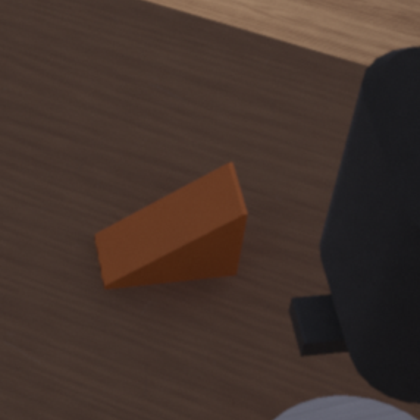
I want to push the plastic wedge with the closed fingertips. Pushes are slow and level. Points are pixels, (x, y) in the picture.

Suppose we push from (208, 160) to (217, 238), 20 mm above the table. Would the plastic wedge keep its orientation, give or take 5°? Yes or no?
No

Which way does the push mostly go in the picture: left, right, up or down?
down
